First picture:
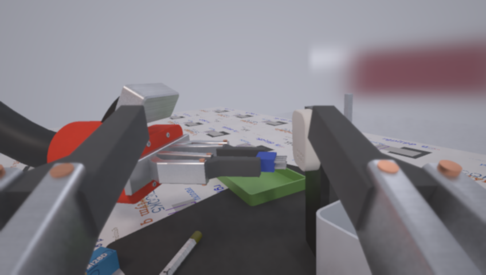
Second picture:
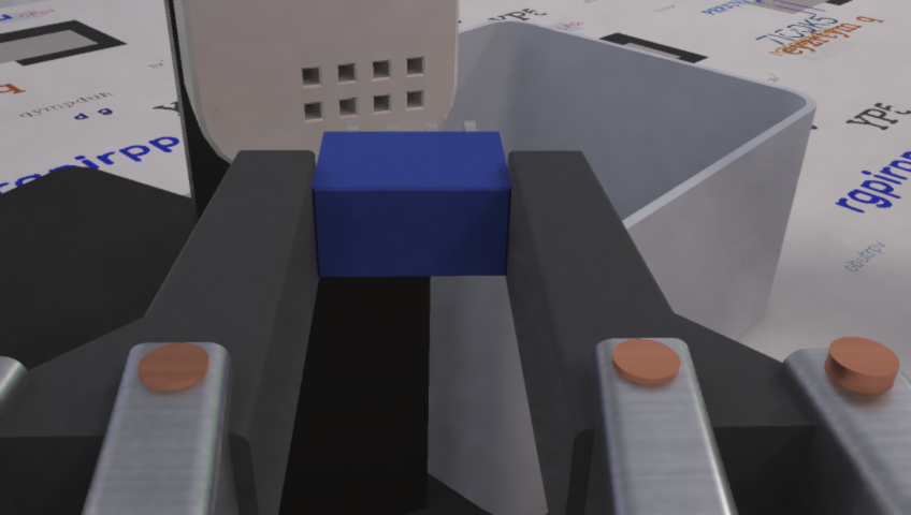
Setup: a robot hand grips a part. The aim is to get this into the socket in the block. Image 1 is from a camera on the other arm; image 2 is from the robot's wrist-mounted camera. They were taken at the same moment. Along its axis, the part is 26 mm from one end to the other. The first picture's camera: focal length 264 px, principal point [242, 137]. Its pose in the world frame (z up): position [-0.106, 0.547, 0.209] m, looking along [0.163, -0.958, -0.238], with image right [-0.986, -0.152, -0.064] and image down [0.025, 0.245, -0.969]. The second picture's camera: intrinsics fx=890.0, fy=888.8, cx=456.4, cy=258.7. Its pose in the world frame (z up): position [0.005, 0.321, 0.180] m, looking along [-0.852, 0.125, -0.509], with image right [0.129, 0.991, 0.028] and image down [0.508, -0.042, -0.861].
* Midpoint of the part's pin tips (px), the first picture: [286, 162]
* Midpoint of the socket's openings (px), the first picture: [300, 155]
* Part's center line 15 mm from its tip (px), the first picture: [268, 161]
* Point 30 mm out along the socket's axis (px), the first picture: [265, 159]
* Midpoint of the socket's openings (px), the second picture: [364, 89]
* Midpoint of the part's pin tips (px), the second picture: [412, 143]
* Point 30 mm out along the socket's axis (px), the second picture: [440, 174]
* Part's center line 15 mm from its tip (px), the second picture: [412, 192]
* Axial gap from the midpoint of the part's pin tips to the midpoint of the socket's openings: 12.8 mm
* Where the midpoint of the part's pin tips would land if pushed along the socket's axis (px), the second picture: [382, 110]
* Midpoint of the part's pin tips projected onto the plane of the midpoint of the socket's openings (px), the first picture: [301, 160]

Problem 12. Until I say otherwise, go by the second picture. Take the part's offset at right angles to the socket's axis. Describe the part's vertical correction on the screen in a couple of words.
Move it up

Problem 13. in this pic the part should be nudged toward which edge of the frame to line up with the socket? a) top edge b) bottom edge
a

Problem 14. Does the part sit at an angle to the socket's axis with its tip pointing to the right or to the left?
Right

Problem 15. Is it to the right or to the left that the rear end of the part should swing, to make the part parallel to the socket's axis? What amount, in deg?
19 deg right

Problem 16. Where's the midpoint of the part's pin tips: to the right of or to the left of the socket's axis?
Right

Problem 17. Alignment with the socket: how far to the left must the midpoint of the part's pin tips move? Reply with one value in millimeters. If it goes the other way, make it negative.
2.5

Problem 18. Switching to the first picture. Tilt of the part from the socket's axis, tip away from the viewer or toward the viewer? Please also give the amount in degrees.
18 deg toward

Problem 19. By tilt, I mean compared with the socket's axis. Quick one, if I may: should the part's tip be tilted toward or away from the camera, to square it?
Away
